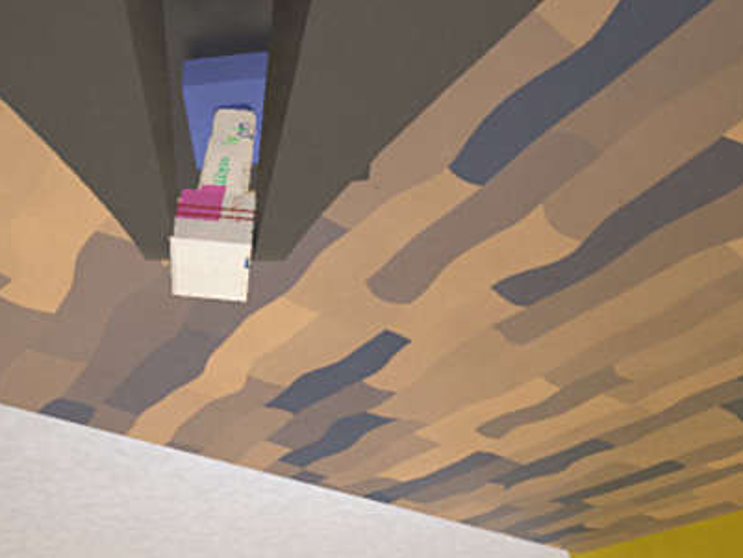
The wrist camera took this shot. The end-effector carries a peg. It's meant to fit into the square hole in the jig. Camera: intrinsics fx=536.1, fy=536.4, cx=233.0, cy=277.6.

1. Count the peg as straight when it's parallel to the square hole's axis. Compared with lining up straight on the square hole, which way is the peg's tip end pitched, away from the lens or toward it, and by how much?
Away from the lens, 4°
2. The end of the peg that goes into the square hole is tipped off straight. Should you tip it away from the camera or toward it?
toward
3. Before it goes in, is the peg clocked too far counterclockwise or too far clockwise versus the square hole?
clockwise
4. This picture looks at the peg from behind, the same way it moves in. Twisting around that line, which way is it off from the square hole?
Clockwise.
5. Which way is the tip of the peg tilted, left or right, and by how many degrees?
Right, 6 degrees
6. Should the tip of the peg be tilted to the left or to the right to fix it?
The tip should be tilted to the left.
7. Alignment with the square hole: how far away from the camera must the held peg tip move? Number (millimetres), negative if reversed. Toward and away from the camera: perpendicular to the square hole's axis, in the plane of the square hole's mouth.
4
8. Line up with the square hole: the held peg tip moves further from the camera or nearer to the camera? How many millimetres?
further, 4 mm
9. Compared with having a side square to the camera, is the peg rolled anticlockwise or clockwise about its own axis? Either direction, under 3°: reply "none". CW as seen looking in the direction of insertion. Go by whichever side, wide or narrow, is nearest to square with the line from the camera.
anticlockwise
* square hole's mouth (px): (234, 122)
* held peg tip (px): (234, 128)
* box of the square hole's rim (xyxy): [212, 102, 255, 141]
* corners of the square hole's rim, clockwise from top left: (212, 107), (252, 102), (255, 137), (217, 141)
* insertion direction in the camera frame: [-0.02, -0.74, 0.67]
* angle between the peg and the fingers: 69°
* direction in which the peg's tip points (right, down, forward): [0.09, -0.69, 0.72]
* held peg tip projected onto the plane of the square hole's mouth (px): (233, 108)
